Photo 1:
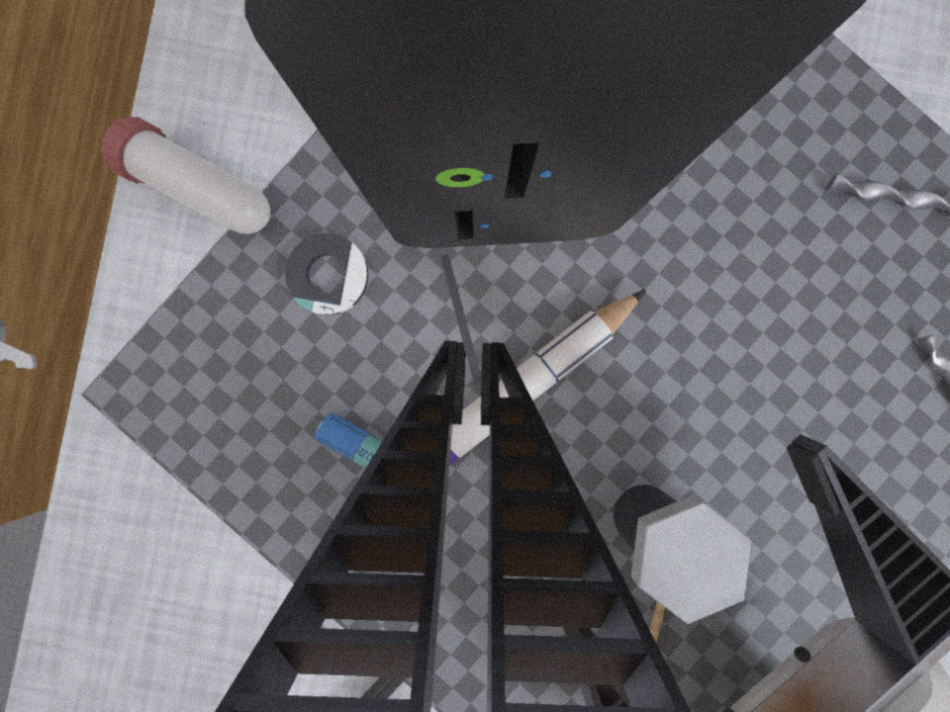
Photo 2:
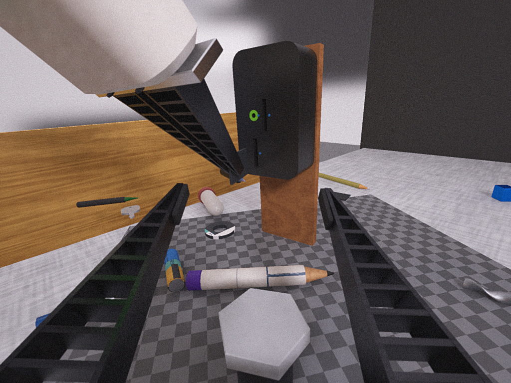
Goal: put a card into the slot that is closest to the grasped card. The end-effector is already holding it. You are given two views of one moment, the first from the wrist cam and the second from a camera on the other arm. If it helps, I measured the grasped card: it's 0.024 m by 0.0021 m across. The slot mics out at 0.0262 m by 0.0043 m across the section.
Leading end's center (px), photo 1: [447, 265]
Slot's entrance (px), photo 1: [464, 226]
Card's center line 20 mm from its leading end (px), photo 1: [466, 337]
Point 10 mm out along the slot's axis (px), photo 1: [467, 265]
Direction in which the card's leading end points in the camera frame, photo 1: [-0.26, -0.97, 0.01]
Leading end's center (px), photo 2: [246, 161]
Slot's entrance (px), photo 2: [255, 152]
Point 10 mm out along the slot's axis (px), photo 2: [249, 155]
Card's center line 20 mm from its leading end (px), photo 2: [236, 166]
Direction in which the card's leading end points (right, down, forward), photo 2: [0.38, -0.35, 0.86]
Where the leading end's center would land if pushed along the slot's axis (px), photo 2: [251, 159]
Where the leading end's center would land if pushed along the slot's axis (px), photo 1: [445, 234]
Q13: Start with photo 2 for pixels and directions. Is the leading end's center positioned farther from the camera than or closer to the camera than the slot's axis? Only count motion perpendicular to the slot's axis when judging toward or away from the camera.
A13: Farther
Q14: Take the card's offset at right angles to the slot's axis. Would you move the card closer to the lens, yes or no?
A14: Yes
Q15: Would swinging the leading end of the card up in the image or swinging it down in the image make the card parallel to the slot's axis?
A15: Down
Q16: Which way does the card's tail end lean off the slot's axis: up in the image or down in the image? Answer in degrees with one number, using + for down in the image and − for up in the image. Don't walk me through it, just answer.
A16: 4.3
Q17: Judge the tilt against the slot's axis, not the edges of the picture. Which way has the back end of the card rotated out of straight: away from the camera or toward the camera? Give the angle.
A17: Toward the camera, 10.9°
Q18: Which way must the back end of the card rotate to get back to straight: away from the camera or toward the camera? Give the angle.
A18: Away from the camera, 10.9°
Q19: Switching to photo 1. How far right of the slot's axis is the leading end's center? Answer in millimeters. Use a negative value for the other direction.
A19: -5
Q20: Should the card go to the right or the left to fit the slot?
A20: It should go to the right.
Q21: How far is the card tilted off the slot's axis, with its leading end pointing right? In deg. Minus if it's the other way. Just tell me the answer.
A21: -11.7
